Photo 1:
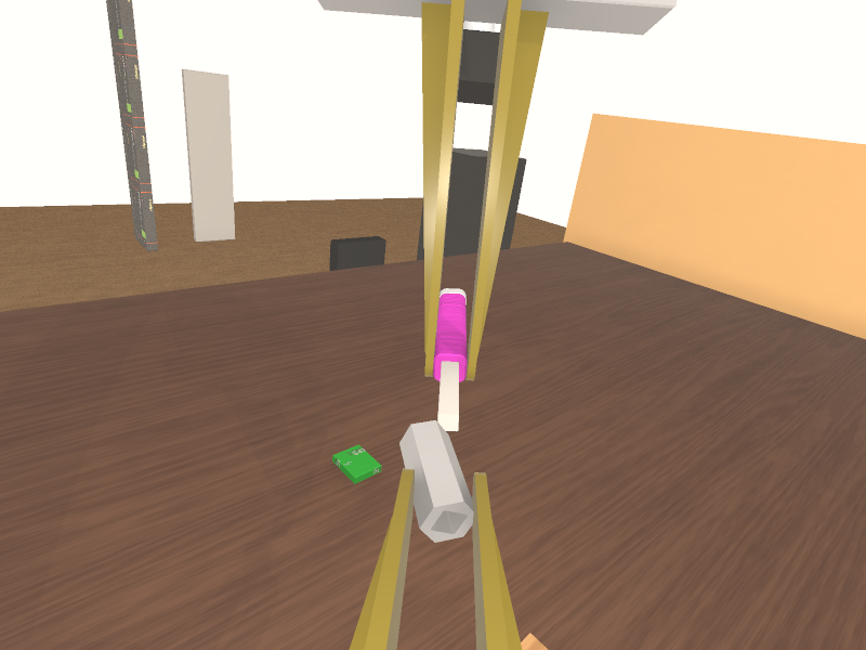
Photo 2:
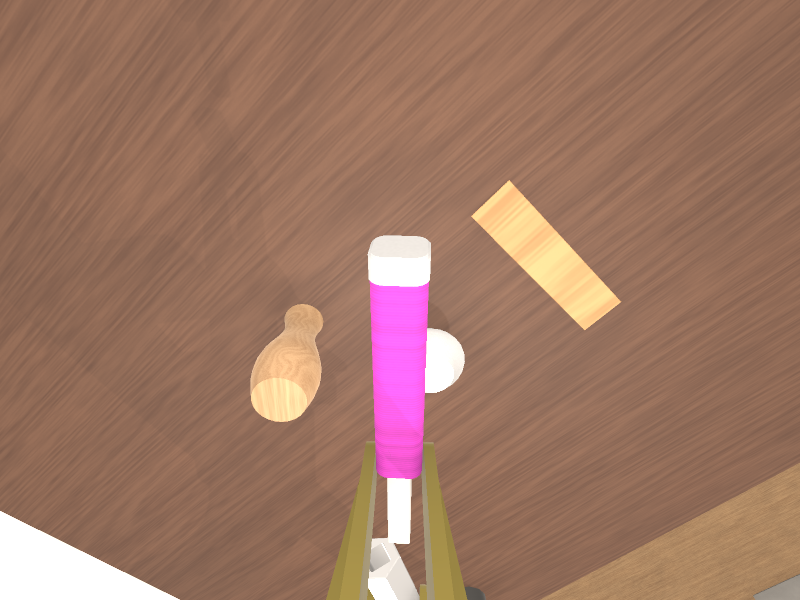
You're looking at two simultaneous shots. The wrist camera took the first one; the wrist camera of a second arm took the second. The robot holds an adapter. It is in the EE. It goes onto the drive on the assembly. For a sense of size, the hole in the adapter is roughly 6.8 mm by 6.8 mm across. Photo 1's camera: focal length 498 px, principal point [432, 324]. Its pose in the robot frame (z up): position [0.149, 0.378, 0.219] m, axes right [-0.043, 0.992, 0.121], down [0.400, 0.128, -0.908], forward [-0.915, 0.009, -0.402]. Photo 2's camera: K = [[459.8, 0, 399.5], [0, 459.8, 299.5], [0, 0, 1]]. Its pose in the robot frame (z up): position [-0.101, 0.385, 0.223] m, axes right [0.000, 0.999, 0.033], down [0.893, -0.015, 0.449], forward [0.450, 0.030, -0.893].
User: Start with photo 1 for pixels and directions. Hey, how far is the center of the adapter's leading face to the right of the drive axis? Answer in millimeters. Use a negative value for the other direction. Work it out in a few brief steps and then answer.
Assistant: Leading end at [423, 438], drive at [448, 422]
Gap along the axis ≈ 9.9 mm
Pushed straight on, it lands at [426, 416]
Its miss has a component of 22.4 px left
Scale that way ≈ 3.32 px/mm
Offset = 22.4 / 3.32 = 6.7 mm
So: -6.7
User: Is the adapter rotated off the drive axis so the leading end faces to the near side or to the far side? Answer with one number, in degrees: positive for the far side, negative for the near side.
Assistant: -2
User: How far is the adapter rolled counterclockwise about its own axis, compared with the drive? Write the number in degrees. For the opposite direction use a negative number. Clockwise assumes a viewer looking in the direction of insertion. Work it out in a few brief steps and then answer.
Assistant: Across its leading end, its midline runs from [404, 433] to [442, 443]
Matched to the drive, that would run from [402, 441] to [445, 435]
So it's rolled about 27° clockwise
So: -27
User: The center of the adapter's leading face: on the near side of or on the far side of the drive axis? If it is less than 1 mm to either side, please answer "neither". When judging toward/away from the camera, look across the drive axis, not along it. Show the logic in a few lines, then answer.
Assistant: Photo 1: leading end at [423, 438], drive at [448, 422]
Photo 2: leading end at [377, 557], drive at [399, 533]
Let g be the gap along the axis, d the offset away from photo 1's camera, and s the offset to the right in photo 1
s ≈ -6.7 mm
In photo 1 it looks 4.6 mm out along the axis: 0.61 g + 0.79 d + 0.03 s = 4.6
In photo 2 it looks 6.5 mm out along the axis: 0.55 g - 0.83 d + 0.03 s = 6.5
Solving: g = 9.9 mm, d = -1.5 mm
So: Near side
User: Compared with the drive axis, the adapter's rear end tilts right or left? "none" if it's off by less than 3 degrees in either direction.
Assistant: Right
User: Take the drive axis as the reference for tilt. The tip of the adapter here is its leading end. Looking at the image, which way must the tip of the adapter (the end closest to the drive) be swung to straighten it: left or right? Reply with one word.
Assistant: right
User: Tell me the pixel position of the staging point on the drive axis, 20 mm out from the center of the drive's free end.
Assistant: [446, 469]
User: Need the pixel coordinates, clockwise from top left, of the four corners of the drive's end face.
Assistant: [437, 413], [459, 414], [458, 431], [437, 430]
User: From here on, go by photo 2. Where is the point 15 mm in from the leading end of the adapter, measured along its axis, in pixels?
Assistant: [390, 582]
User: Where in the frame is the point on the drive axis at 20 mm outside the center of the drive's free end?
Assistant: [399, 572]
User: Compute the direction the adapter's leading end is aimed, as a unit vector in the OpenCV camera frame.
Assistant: [-0.27, -0.82, -0.50]
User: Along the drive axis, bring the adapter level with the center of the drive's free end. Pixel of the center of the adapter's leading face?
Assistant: [376, 537]
